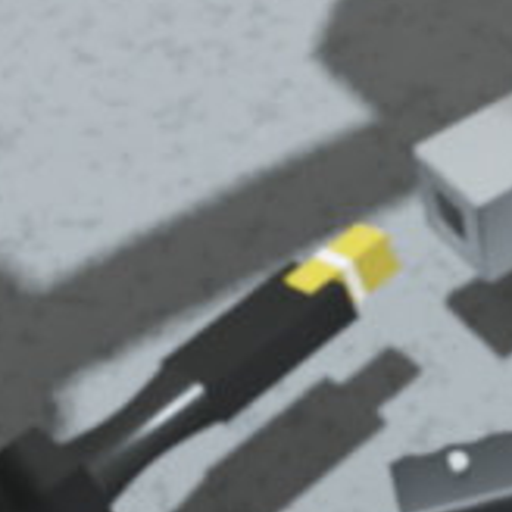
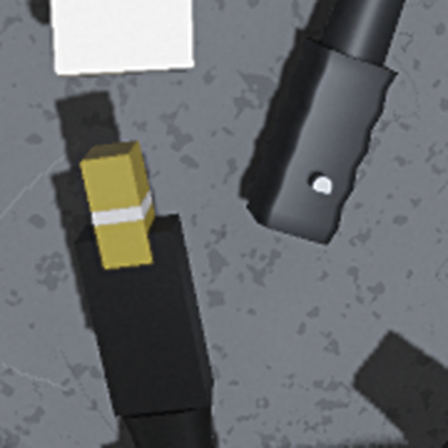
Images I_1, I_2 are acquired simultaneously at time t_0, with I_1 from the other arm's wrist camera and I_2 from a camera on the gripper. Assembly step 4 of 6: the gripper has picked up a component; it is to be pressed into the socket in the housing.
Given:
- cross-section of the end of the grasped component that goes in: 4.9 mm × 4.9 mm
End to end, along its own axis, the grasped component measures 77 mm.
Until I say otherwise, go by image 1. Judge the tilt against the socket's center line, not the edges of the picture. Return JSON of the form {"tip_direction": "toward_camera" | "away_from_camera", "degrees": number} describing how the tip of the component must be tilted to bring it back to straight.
{"tip_direction": "toward_camera", "degrees": 6}
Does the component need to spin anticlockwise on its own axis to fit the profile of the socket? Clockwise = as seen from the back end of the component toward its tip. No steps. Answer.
No
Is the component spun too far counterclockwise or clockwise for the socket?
Counterclockwise
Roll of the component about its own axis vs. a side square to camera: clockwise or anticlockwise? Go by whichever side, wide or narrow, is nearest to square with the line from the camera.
Clockwise
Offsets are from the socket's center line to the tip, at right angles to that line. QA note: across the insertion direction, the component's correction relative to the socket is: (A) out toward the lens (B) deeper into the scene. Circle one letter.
A
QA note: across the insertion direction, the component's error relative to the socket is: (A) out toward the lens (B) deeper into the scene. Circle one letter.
B
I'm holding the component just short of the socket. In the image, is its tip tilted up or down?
Up
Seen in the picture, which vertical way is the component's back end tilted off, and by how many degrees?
Down, 8°
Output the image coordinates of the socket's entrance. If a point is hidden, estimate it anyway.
(449, 217)
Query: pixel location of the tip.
(380, 246)
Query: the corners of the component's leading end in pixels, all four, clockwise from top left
(359, 223), (386, 233), (401, 268), (374, 258)
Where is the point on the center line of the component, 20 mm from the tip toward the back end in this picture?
(244, 351)
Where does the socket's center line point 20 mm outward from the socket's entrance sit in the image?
(299, 302)
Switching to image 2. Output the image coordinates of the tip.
(109, 150)
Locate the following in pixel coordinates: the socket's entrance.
(119, 63)
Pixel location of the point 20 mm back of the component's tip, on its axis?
(150, 335)
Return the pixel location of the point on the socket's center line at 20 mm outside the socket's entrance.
(128, 261)
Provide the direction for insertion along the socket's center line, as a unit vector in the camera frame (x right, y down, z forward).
[-0.02, -0.97, -0.22]
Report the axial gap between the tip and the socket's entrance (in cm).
0.9
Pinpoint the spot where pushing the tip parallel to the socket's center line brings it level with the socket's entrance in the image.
(105, 64)
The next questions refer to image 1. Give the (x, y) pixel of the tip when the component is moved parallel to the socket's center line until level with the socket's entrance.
(442, 210)
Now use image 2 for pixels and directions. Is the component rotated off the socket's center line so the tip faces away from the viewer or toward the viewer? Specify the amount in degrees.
2° toward
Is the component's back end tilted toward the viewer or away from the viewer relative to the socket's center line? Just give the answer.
Away
